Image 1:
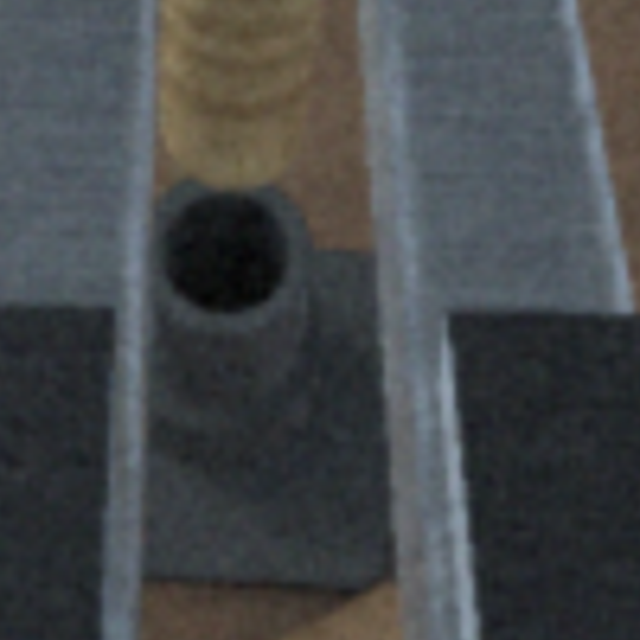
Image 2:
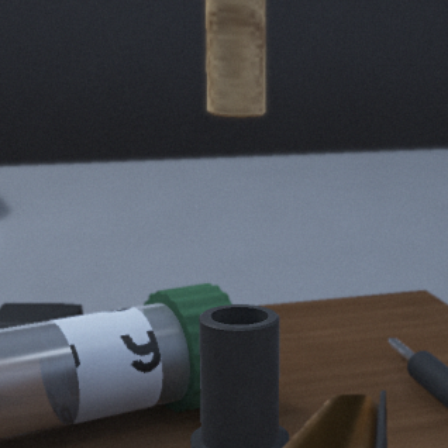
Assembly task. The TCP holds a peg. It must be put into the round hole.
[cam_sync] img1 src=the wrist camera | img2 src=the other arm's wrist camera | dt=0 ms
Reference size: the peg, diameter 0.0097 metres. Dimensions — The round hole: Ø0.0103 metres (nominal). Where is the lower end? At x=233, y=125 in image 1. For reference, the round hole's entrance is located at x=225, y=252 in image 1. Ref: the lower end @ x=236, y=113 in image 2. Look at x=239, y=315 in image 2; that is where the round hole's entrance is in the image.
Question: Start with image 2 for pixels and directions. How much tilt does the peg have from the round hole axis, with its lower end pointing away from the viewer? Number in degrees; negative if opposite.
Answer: -1
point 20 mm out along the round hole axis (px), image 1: x=230, y=175
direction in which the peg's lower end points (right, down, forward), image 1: [-0.01, 0.47, 0.88]
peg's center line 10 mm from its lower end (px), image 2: x=236, y=52
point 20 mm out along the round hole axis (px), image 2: x=238, y=206
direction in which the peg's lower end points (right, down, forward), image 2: [-0.04, 0.95, 0.32]
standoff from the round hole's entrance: 36.3 mm
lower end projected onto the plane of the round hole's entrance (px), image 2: x=238, y=318
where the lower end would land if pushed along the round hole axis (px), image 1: x=223, y=273
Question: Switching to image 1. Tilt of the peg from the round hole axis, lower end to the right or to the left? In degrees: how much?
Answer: 0 deg
